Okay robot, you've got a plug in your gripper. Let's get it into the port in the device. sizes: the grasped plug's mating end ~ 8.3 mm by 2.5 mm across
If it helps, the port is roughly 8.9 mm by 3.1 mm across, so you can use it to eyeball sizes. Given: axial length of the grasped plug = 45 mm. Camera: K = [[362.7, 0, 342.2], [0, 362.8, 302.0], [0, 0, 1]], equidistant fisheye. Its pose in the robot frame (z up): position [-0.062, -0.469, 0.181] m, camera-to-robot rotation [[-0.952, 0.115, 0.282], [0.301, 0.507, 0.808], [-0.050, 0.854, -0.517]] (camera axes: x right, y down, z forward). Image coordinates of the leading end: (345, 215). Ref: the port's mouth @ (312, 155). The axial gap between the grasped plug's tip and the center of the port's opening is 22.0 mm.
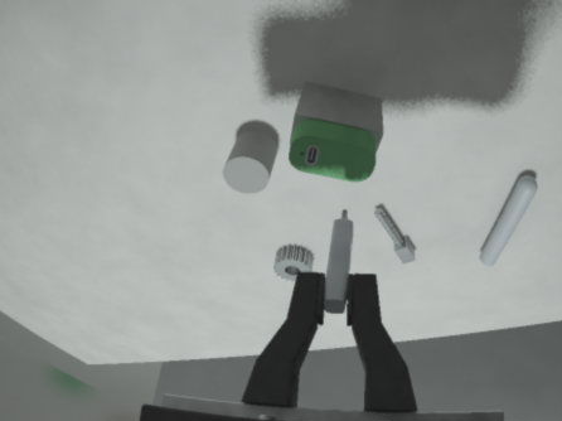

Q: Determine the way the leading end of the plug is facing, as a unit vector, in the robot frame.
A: [-0.04, 0.01, -1.00]
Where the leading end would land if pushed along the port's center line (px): (347, 183)
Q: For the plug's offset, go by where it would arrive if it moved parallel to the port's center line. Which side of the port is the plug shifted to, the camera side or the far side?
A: The far side, 13.8 mm.
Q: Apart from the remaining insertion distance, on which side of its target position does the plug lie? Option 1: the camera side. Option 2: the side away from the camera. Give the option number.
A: 2
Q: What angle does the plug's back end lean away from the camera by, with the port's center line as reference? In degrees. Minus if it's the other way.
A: 0.3
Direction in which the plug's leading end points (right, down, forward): [0.09, -0.85, 0.51]
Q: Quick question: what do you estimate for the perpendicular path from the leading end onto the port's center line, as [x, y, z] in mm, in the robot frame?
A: [10.1, -19.7, 0.0]
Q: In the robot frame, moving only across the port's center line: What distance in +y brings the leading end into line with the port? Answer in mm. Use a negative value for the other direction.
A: -19.7
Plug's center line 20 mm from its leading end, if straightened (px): (342, 252)
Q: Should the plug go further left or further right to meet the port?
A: left
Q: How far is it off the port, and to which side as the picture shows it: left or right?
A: 17.3 mm to the right
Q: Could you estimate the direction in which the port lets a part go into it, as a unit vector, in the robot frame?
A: [0.00, 0.00, -1.00]
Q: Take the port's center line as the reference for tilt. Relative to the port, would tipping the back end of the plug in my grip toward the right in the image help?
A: Yes
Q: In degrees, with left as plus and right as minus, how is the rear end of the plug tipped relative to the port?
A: +2.1°
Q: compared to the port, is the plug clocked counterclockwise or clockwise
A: counterclockwise
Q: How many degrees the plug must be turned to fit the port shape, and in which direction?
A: 14.2° clockwise
